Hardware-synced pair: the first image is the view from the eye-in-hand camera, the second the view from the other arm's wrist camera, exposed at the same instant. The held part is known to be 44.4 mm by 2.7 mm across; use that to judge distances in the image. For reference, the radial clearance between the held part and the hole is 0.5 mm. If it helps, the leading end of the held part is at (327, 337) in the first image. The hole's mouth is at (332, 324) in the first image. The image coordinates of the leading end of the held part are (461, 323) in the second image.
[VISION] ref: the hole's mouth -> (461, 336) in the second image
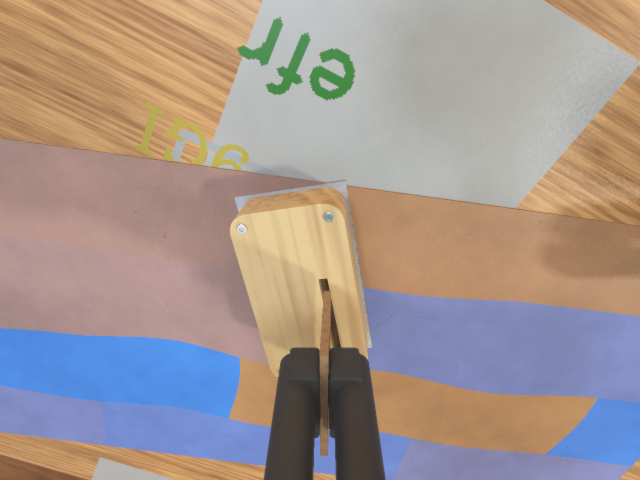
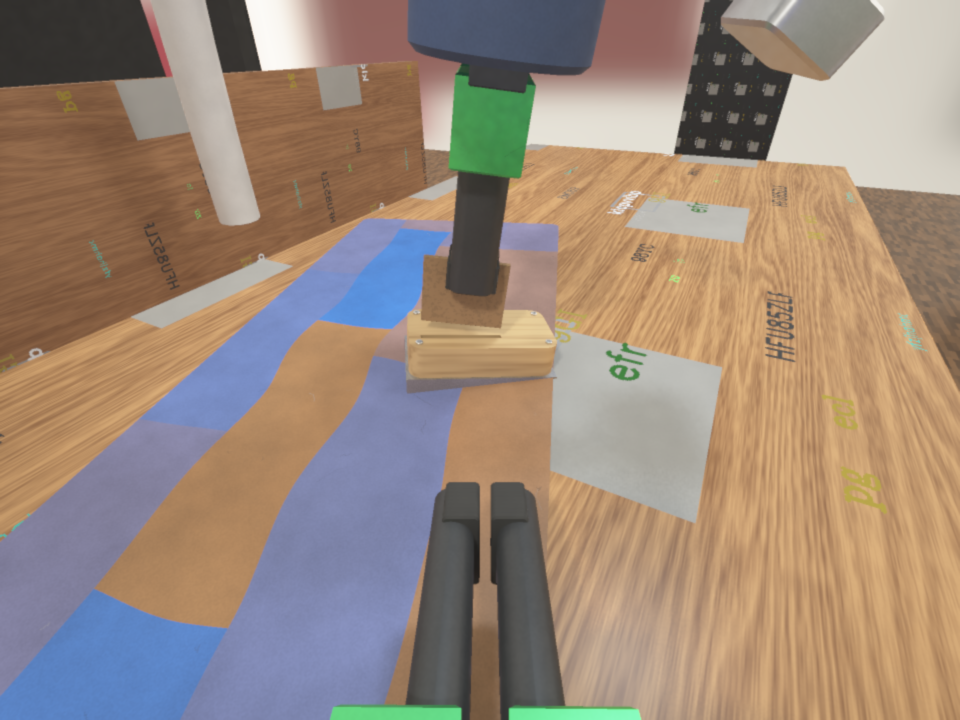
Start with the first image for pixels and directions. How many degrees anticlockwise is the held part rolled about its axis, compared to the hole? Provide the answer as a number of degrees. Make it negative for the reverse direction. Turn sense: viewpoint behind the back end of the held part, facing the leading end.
-9.9
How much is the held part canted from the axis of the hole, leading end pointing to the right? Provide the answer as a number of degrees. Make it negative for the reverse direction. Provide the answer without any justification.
-1.9
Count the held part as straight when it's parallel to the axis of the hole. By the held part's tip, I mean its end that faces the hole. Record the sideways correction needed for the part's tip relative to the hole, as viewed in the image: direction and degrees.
Right, 1.9°
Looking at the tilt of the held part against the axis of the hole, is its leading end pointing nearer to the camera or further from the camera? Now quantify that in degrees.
1.0° further
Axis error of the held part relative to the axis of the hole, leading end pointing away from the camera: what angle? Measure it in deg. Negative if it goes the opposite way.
1.0
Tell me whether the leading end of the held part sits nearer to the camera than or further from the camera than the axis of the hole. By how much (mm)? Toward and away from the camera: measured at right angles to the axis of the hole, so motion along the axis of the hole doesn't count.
0.9 mm further
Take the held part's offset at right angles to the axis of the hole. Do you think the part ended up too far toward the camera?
No
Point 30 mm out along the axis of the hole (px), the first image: (327, 375)
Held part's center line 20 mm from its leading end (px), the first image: (325, 371)
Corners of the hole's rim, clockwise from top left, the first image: (318, 279), (327, 278), (344, 364), (336, 365)
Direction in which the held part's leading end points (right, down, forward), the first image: [0.05, -0.42, 0.91]
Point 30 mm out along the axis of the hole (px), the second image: (465, 287)
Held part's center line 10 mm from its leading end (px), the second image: (462, 307)
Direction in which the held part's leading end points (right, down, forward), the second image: [-0.11, 0.81, 0.57]
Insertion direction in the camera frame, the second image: [-0.09, 0.83, 0.55]
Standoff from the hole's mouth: 7.5 mm
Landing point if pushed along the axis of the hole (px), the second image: (460, 334)
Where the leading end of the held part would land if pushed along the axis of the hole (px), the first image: (328, 325)
